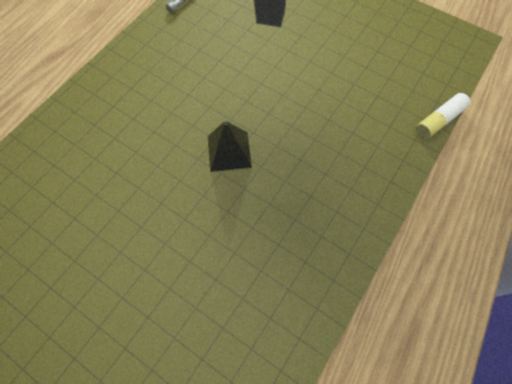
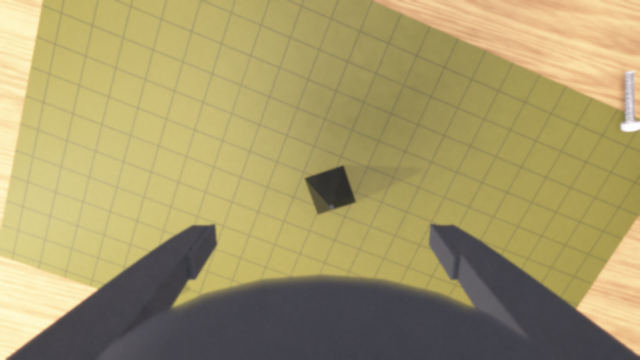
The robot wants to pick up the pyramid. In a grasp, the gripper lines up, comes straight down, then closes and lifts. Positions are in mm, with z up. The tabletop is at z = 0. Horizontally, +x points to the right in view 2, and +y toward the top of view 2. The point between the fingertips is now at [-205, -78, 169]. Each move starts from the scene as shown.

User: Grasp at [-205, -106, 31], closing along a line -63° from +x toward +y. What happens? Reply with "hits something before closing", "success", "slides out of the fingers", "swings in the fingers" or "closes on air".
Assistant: success

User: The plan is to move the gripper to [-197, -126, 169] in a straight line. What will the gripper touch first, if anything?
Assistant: Nothing

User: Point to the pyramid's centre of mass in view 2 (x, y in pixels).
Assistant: [330, 194]

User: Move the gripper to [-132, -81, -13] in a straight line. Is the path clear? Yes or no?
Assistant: No

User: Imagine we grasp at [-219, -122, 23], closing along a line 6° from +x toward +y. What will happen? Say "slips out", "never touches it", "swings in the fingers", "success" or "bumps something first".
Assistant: success

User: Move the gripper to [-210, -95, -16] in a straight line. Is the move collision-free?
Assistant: No.
